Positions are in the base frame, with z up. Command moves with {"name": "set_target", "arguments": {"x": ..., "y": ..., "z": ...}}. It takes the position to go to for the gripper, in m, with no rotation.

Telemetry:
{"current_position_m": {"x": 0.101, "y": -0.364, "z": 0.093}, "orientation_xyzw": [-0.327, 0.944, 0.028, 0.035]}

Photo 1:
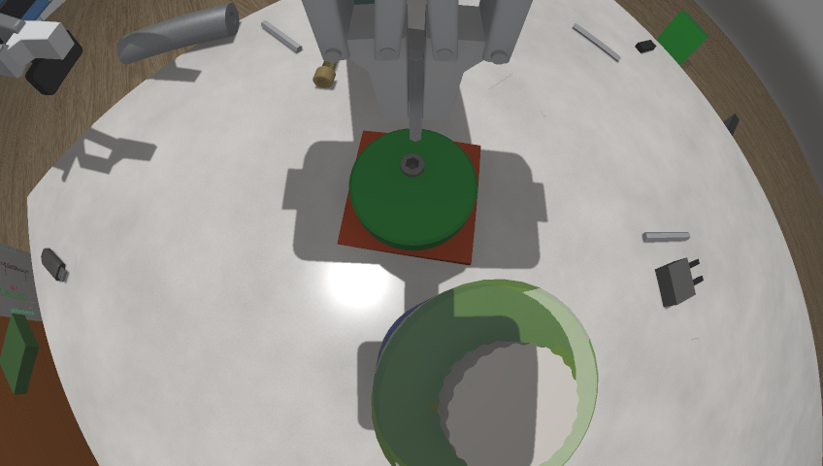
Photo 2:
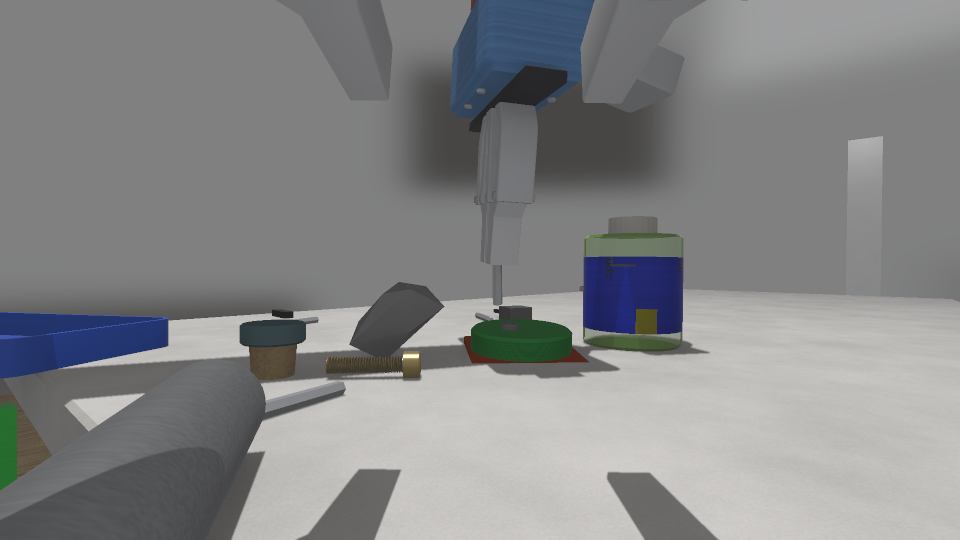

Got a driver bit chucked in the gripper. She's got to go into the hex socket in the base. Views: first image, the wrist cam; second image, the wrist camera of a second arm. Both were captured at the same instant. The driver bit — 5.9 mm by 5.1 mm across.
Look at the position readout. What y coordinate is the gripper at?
-0.364 m
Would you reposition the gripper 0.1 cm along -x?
{"name": "set_target", "arguments": {"x": 0.100, "y": -0.364, "z": 0.093}}
